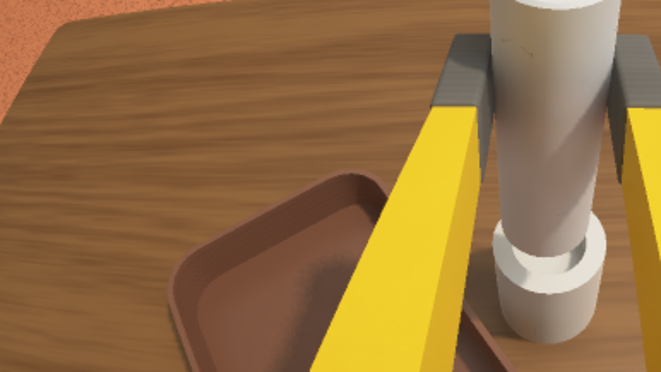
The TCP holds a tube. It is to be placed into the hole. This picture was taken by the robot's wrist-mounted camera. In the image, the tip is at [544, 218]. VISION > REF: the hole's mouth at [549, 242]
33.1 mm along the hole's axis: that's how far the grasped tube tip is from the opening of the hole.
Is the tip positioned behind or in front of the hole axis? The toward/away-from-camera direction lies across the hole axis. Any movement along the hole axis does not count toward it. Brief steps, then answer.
Tip at [544, 218], hole at [549, 242]
Gap along the axis ≈ 33.1 mm
Pushed straight in, it lands at [544, 273]
Its miss has a component of 31.7 px toward the viewer
Scale that way ≈ 2.74 px/mm
Offset = 31.7 / 2.74 = 11.6 mm
Final answer: in front
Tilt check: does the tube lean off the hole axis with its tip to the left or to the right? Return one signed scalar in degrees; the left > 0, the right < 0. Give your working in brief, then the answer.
Tip at [544, 218]
50 mm back along its center line: [550, 90]
If it were straight, that would be at [545, 91]
The difference has a component of 5.2 px to the right
At about 4.78 px/mm, that's 5.2 / 4.78 = 1.1 mm
Its tail end leans asin(1.1 / 50) = 1° that way, so its tip points to the left
Final answer: +1
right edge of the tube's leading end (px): [588, 219]
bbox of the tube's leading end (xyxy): [500, 183, 588, 257]
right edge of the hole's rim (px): [586, 242]
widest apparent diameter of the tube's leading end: 88 px
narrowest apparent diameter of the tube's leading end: 74 px
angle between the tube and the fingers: 71°
